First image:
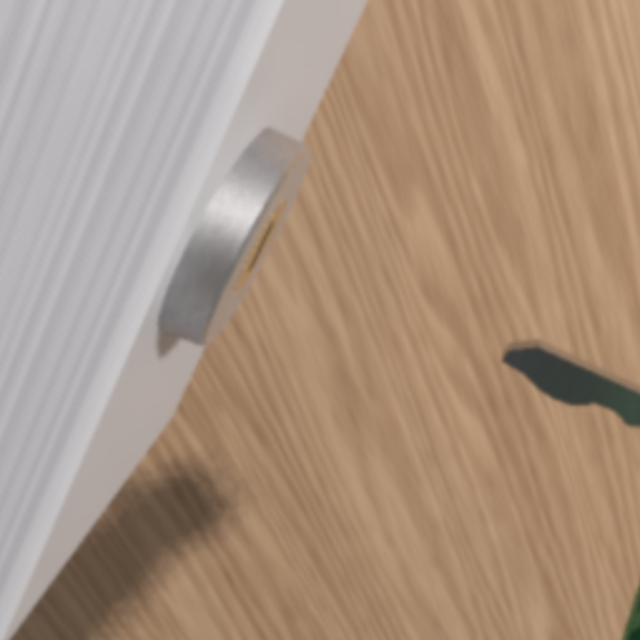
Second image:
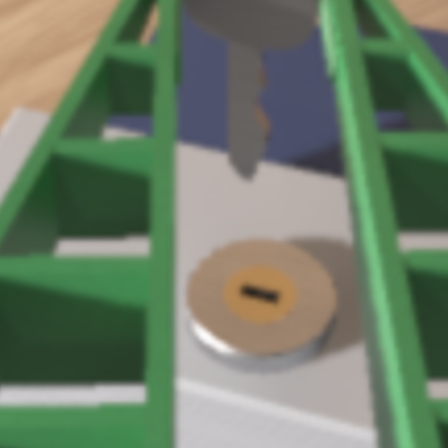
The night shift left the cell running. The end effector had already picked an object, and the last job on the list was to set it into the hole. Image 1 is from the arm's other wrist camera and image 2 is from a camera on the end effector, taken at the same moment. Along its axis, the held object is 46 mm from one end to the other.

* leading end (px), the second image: [249, 175]
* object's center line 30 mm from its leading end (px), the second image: [251, 22]
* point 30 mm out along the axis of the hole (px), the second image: [262, 163]
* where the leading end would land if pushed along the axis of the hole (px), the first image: [259, 243]
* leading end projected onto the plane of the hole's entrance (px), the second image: [247, 302]
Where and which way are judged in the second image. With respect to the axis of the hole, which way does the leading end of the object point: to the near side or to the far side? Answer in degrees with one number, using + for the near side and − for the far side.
0
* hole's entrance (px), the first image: [260, 246]
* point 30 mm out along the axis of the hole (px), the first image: [506, 355]
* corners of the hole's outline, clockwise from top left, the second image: [243, 283], [281, 292], [277, 305], [238, 295]
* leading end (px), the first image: [504, 351]
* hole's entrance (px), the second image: [260, 294]
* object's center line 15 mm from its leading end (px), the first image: [609, 398]
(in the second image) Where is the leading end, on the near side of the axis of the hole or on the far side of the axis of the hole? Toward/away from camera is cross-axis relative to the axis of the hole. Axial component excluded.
near side
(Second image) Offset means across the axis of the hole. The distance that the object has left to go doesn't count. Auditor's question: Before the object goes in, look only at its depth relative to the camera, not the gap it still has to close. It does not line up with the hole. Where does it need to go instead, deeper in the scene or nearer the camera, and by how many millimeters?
Deeper in the scene, 2 mm
